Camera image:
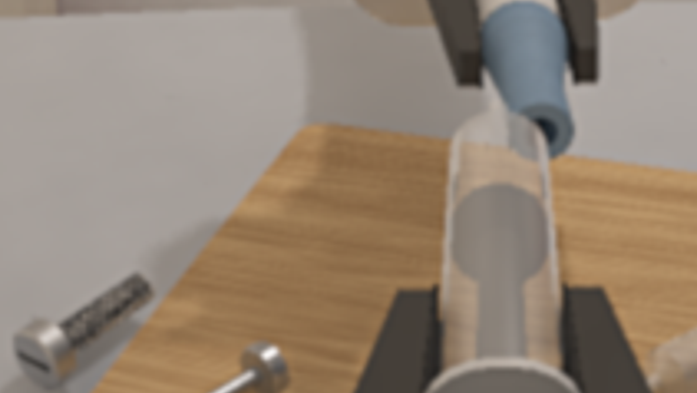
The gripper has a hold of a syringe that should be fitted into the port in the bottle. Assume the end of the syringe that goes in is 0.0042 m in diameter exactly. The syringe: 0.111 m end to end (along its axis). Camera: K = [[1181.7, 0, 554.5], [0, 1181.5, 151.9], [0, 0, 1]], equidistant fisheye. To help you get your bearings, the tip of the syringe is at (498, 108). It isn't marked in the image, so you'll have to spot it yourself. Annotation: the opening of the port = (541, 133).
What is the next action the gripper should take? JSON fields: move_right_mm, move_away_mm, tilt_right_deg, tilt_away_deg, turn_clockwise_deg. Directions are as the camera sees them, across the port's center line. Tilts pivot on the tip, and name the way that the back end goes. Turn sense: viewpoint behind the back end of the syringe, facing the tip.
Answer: {"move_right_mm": 7.0, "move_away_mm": 6.6, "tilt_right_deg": 3, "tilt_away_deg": 0, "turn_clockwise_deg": 0}
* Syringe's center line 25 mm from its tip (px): (499, 175)
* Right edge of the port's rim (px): (558, 130)
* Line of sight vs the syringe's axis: 26.1°
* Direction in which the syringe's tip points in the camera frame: [-0.05, -0.47, 0.88]
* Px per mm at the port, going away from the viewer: 4.8
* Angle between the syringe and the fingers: 8.8°
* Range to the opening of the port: 22.0 cm
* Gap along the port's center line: 0.2 mm
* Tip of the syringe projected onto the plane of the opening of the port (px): (498, 107)
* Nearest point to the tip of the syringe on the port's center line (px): (541, 133)
